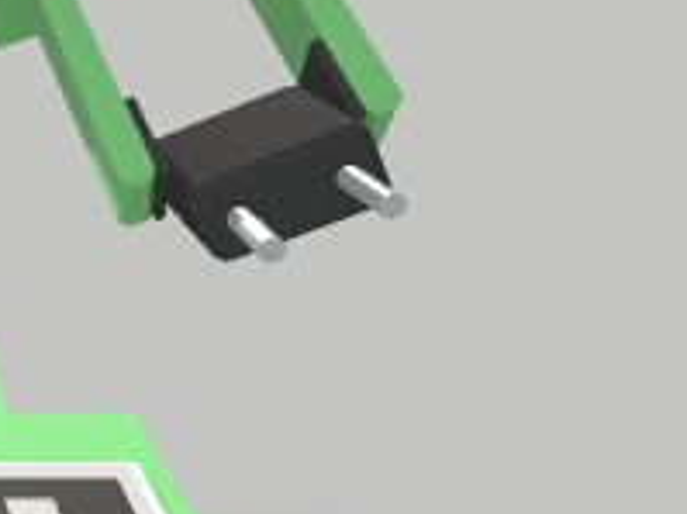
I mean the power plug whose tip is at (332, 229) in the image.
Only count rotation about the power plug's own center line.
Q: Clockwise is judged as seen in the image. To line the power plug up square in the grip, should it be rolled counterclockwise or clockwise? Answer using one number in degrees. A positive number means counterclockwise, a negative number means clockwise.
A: -6.0
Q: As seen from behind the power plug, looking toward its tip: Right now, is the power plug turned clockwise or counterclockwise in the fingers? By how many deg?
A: Clockwise, 6.0°
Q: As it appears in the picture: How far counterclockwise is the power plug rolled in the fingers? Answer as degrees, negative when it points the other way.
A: +6.0
